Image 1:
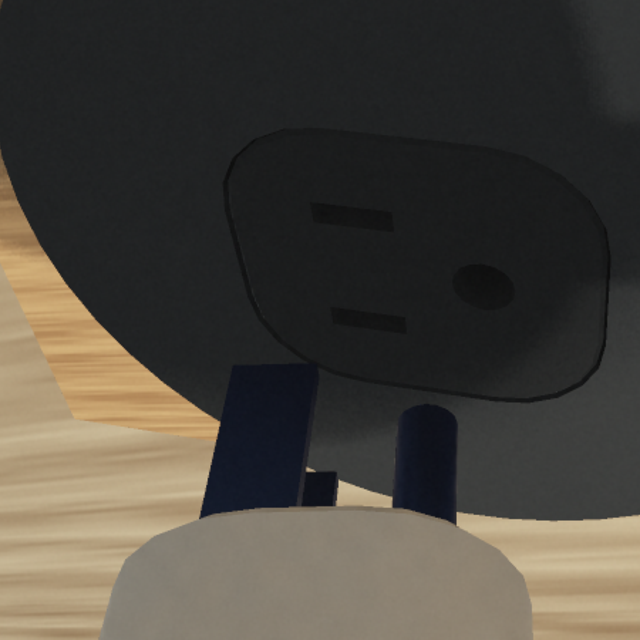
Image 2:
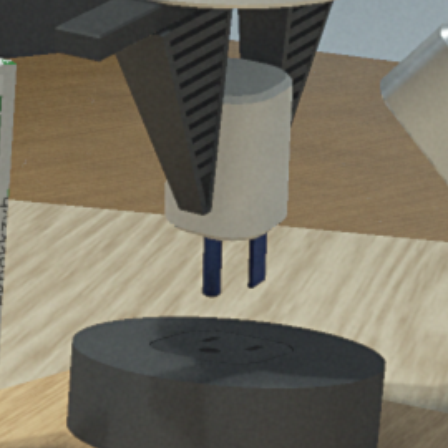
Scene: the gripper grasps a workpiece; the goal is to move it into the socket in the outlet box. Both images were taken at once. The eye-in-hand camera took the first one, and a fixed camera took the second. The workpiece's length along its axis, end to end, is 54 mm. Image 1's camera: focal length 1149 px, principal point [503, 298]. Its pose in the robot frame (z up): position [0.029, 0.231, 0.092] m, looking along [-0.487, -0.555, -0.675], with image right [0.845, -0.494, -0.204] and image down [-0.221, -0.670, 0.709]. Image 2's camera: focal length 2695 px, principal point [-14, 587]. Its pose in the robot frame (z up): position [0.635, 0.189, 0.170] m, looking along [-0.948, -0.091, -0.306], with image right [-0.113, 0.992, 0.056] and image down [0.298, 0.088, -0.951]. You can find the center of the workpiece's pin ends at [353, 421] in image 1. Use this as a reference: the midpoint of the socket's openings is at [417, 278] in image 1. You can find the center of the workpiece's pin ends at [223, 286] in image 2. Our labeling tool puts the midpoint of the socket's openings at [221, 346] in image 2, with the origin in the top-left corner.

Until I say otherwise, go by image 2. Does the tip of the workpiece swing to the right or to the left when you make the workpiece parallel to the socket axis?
Left
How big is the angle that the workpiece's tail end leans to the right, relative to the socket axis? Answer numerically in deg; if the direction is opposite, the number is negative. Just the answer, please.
-3
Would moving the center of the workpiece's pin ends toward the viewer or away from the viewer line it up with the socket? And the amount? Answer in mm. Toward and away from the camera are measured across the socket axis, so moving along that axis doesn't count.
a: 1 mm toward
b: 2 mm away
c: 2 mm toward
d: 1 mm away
c
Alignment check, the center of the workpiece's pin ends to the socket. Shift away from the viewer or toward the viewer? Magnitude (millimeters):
2 mm toward
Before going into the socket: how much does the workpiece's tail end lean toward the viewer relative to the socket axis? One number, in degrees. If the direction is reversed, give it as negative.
13
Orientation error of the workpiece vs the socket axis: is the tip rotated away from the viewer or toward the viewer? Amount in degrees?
13° away
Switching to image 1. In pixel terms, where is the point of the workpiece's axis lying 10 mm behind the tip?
[342, 525]
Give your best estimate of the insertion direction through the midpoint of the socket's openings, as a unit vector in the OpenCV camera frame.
[0.20, -0.71, 0.67]
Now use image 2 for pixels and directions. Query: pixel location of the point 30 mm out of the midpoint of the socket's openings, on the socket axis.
[231, 227]
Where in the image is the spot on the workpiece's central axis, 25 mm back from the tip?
[226, 192]
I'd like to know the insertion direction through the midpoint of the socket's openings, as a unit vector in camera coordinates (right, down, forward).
[-0.06, 0.95, 0.31]
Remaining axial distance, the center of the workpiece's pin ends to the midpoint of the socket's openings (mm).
15 mm
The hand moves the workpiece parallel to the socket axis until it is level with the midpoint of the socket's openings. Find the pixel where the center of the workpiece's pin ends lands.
[218, 344]
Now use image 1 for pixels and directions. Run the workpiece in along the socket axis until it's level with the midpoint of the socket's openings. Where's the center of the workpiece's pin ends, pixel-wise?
[402, 290]
